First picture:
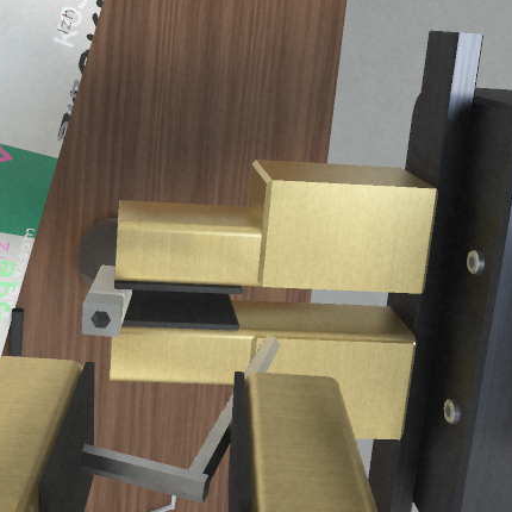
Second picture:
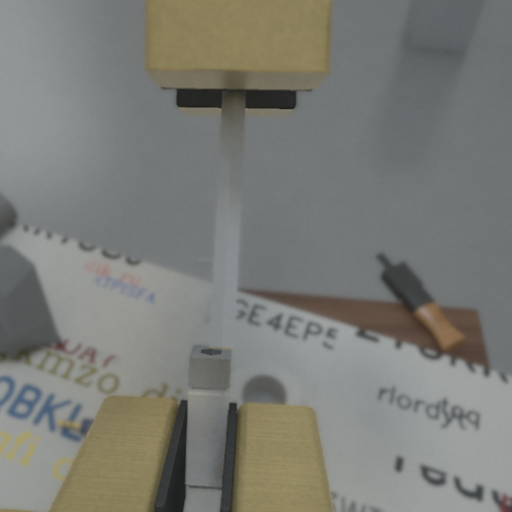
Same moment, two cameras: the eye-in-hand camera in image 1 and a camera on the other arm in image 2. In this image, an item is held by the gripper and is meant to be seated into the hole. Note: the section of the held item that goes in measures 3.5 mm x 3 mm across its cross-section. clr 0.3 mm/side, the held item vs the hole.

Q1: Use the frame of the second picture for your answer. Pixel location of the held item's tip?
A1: x=221, y=349
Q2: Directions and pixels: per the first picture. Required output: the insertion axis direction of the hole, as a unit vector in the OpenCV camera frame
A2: [0.06, -0.20, 0.98]
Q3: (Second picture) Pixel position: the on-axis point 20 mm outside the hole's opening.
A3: x=215, y=239
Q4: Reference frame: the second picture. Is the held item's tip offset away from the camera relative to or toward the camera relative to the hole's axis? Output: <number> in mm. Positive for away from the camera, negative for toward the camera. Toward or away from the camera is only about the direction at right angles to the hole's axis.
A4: -34.3
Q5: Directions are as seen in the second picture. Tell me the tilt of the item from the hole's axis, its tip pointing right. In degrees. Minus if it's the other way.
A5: -0.7
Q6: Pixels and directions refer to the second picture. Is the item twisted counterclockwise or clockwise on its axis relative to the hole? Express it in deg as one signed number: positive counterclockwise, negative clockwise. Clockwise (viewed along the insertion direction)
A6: 1.8
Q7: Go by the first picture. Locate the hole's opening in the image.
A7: x=100, y=319
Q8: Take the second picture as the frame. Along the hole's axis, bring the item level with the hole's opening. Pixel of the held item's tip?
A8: x=218, y=438
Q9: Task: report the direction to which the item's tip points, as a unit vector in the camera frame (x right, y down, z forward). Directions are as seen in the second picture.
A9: [-0.05, 0.98, -0.19]
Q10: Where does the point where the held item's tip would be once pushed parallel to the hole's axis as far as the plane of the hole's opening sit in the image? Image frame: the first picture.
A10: x=267, y=319
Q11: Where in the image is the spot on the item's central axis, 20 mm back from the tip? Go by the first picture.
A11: x=244, y=392
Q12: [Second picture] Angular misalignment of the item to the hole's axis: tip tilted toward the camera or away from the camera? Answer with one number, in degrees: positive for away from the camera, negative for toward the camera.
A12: -16.2
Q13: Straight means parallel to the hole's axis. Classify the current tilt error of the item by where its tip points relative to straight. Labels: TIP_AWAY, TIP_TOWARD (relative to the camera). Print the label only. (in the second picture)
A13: TIP_TOWARD
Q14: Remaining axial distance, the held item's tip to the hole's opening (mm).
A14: 11.0 mm
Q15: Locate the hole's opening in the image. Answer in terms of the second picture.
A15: x=211, y=351
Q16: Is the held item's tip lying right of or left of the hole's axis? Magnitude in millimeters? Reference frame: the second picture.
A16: 1.5 mm right
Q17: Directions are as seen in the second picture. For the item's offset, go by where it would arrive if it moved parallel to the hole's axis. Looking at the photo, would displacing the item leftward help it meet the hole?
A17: Yes
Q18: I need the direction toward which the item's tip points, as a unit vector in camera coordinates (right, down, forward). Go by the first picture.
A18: [0.34, -0.17, 0.92]
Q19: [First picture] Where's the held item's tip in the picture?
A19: x=271, y=343
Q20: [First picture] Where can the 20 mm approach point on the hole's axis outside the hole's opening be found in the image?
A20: x=82, y=365
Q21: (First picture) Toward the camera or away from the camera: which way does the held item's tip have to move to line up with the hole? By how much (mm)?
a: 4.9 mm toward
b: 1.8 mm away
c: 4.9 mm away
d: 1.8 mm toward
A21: c
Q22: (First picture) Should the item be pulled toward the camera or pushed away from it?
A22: pushed
